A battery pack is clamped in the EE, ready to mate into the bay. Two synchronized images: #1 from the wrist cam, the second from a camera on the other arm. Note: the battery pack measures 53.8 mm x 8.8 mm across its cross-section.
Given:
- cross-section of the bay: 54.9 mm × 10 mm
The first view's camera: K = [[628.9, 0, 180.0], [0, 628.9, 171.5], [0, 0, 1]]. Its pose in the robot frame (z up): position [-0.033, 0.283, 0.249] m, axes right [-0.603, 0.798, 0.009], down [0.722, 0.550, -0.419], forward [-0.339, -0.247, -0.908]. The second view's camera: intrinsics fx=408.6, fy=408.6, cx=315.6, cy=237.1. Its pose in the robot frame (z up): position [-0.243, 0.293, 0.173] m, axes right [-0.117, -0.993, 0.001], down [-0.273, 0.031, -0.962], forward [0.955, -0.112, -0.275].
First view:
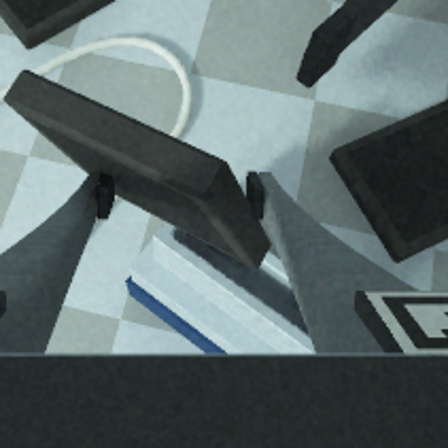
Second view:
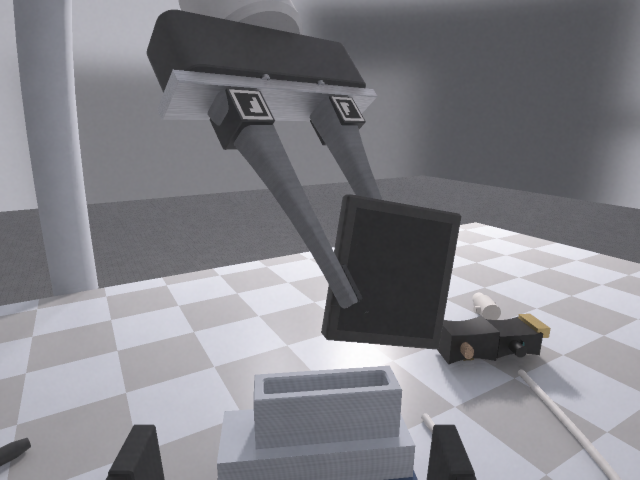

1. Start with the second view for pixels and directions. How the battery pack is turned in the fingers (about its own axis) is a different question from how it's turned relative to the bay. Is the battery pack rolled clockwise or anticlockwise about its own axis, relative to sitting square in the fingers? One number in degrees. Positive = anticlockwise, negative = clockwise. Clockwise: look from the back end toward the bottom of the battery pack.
-31
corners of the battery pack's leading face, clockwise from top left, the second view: (323, 335), (428, 344), (436, 349), (326, 340)
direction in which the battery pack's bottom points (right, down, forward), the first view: [0.26, 0.35, 0.90]

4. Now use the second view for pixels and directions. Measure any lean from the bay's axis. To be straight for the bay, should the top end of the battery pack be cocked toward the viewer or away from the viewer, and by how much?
Toward the viewer, 14°
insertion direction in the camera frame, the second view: [0.00, 0.96, 0.27]
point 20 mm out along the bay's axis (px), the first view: (260, 254)
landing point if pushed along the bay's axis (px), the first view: (183, 233)

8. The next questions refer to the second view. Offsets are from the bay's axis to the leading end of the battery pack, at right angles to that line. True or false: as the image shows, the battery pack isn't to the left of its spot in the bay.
True
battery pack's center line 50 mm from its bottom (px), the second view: (399, 231)

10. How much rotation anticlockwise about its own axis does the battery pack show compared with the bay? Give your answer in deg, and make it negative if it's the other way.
+6

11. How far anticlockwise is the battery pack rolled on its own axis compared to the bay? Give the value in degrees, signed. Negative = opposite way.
+6
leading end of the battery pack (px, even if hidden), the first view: (184, 215)
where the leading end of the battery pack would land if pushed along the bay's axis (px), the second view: (378, 374)
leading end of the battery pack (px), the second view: (380, 342)
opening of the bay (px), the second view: (326, 381)
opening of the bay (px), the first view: (252, 273)
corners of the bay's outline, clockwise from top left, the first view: (190, 210), (338, 315), (320, 342), (171, 234)
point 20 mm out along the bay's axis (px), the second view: (326, 341)

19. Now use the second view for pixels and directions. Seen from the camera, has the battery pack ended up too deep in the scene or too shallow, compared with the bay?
Too deep

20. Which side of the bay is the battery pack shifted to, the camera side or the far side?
The far side, 7.7 mm.

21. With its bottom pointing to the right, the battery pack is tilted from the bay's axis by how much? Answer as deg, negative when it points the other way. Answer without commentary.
-7

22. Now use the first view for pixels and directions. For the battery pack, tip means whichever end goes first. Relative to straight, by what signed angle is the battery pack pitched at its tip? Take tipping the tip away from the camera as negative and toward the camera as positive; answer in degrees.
-7°

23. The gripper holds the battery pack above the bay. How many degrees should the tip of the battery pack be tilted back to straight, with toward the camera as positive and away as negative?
+7°
